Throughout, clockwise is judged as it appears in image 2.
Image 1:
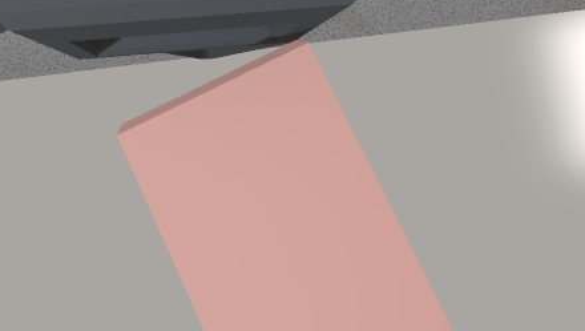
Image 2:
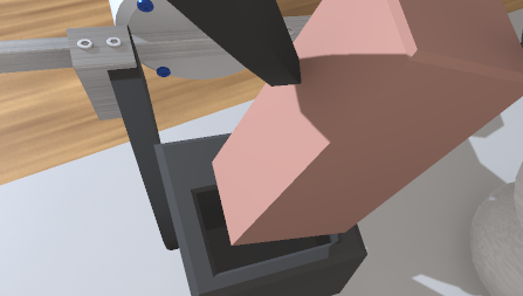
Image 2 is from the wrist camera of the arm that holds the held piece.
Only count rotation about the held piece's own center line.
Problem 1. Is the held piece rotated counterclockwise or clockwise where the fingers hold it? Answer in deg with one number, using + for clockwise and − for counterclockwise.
-17
